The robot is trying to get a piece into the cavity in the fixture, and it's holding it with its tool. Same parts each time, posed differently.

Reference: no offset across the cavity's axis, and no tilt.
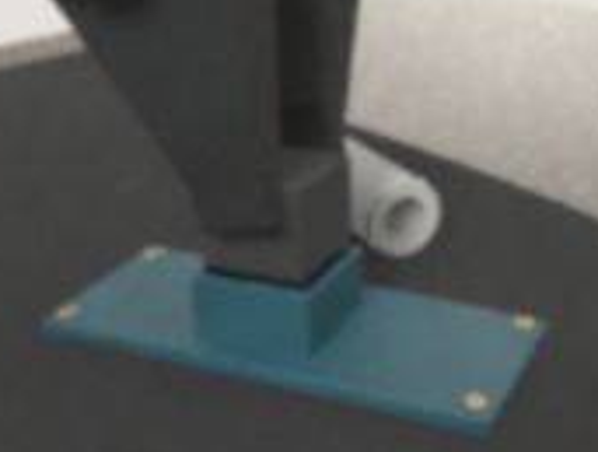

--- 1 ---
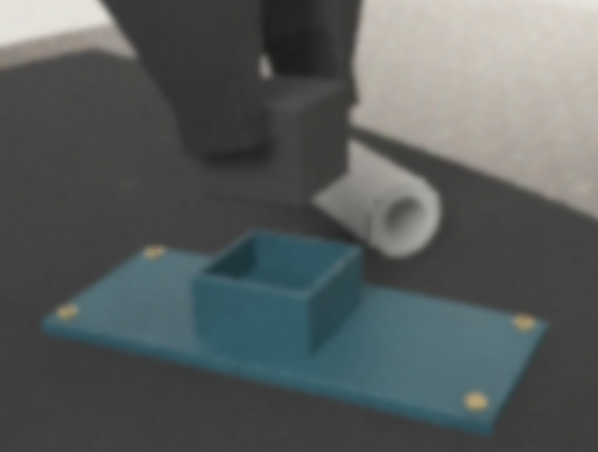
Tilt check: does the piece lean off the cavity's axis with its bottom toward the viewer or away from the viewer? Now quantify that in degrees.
0°
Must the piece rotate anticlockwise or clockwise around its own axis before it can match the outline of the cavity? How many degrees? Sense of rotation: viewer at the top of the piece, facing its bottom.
0°
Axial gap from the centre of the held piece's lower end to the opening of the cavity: 21.3 mm

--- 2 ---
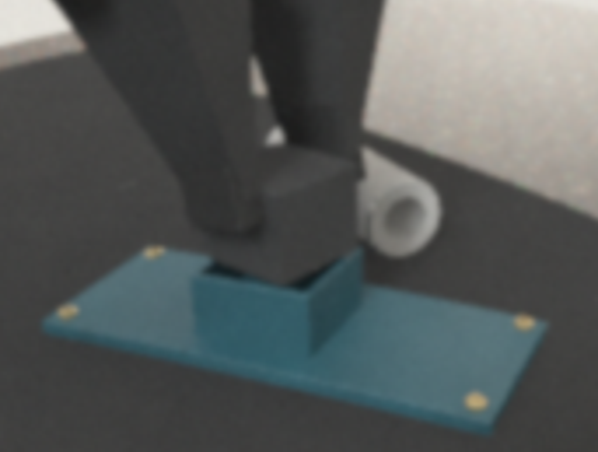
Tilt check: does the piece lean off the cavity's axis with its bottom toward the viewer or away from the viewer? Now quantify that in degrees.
Away, 2°
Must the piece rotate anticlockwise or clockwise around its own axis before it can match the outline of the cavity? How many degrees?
Anticlockwise, 17°
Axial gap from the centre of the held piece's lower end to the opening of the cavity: 0.8 mm

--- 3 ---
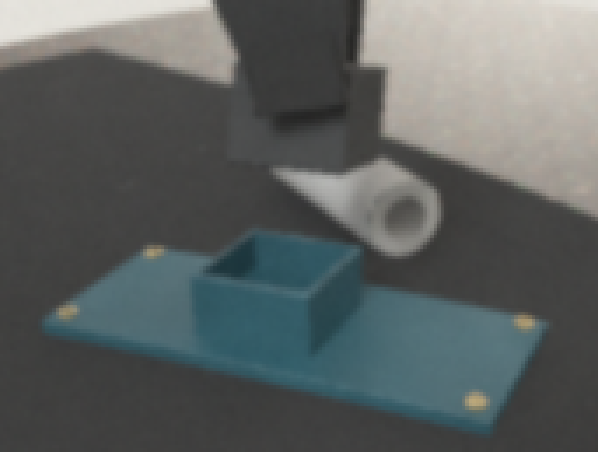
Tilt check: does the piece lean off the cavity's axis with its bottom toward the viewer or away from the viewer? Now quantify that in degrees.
Toward, 9°
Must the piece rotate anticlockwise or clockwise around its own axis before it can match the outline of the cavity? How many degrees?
Clockwise, 4°
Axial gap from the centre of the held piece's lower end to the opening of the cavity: 28.3 mm

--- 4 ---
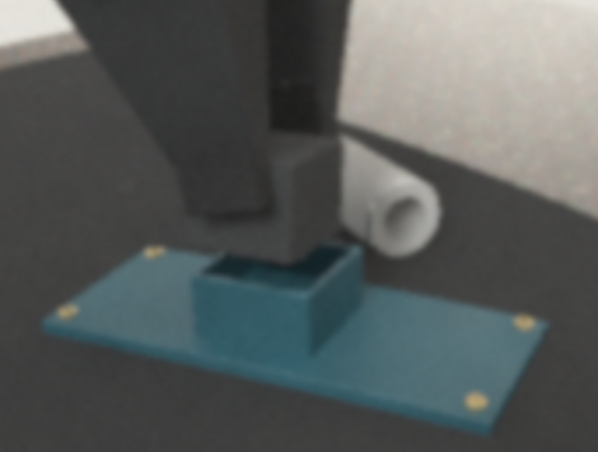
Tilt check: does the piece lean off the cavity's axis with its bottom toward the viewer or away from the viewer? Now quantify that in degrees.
Toward, 3°
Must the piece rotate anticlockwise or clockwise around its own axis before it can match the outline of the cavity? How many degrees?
0°
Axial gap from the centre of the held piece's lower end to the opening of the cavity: 8.6 mm
